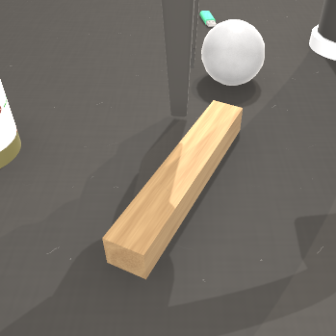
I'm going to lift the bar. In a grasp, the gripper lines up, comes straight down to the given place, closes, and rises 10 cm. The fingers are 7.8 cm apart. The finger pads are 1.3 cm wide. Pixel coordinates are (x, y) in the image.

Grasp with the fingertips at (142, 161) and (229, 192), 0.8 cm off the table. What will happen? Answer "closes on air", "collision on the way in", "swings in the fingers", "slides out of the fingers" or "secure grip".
secure grip
